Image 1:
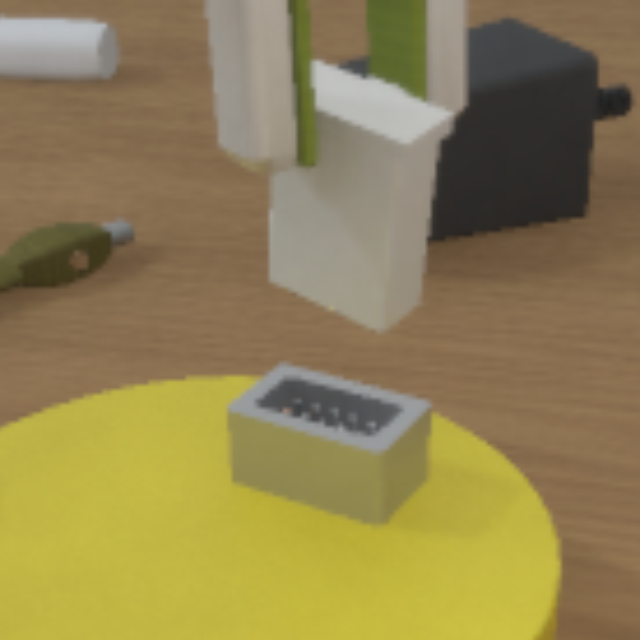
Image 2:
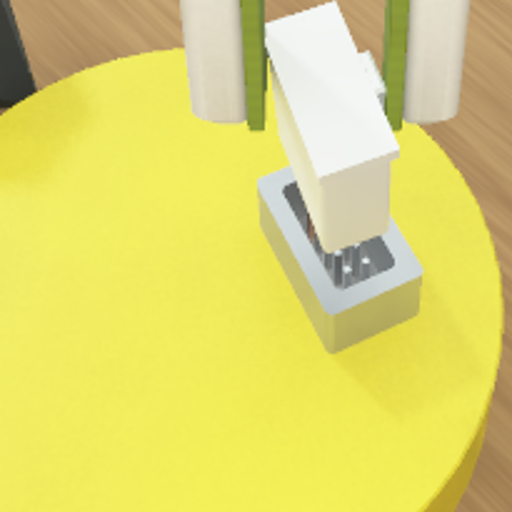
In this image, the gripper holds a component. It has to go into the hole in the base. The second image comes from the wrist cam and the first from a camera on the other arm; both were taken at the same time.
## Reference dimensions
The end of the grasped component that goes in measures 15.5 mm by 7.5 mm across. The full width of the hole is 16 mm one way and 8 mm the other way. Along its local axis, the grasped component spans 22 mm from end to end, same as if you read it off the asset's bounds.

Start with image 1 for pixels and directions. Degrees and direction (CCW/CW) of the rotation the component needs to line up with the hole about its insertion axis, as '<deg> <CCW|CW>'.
6.1 CCW
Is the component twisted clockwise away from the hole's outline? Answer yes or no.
Yes
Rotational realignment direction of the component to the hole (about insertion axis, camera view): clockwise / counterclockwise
counterclockwise
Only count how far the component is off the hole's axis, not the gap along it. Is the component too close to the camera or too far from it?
Too close
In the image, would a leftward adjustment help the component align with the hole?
Yes
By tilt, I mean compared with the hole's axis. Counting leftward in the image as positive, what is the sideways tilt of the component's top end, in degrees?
-4.4°
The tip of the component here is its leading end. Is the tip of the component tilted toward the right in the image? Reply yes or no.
no
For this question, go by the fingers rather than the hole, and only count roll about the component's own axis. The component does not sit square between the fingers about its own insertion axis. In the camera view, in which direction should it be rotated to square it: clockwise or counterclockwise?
Clockwise
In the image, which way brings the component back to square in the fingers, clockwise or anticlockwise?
clockwise
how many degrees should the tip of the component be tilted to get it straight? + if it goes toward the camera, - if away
+8.8°
